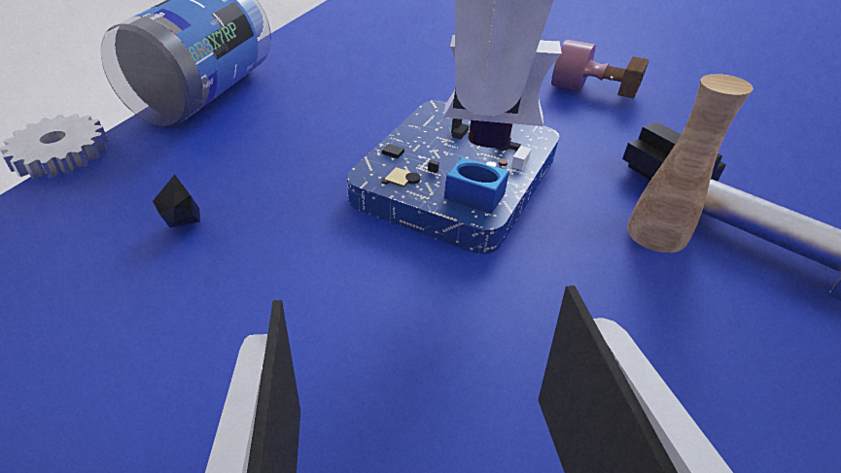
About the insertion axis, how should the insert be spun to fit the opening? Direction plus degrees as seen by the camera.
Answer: CW 19.5°
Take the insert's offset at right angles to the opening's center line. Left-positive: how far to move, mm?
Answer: 1.9 mm
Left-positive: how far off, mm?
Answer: -1.9 mm
